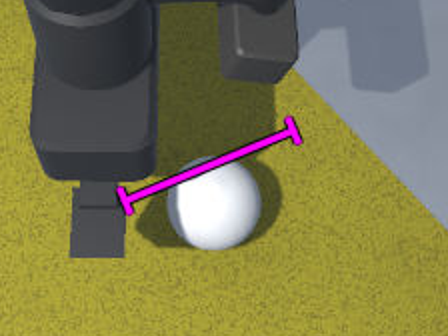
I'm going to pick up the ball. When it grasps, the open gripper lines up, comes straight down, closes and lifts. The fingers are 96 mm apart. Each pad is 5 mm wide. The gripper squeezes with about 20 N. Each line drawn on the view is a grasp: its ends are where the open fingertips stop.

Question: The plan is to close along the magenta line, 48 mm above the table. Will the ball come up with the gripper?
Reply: No
